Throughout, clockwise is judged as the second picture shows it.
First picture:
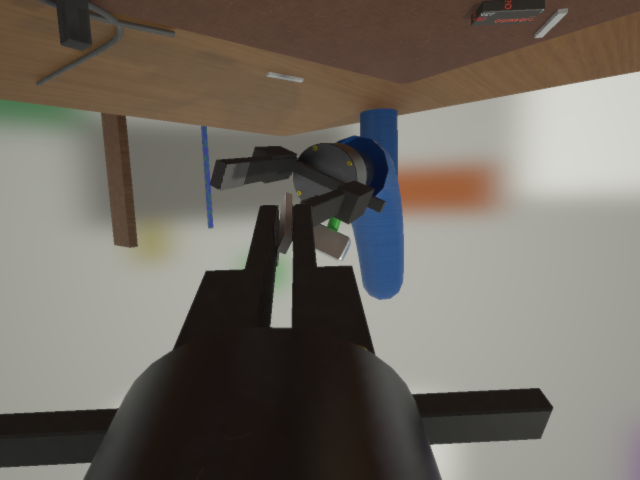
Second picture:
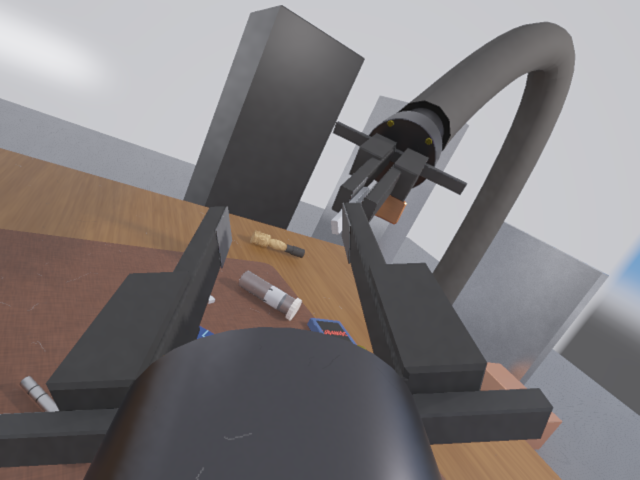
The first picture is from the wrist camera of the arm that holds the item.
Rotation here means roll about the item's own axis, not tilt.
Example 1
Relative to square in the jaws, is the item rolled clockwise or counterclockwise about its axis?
counterclockwise
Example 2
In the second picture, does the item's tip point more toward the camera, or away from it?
toward
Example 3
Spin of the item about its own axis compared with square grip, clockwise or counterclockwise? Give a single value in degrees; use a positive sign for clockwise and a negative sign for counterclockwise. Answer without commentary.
-26
